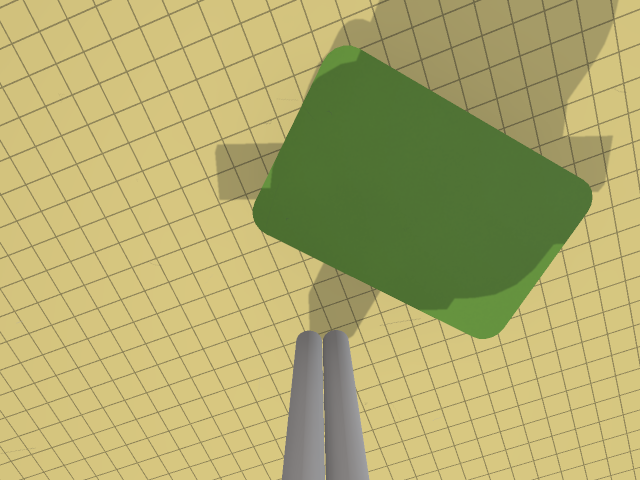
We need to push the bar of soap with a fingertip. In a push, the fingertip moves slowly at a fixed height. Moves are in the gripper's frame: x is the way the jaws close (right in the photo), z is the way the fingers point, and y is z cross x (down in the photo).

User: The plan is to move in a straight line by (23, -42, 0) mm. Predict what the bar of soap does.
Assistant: It slides along with almost no turn.
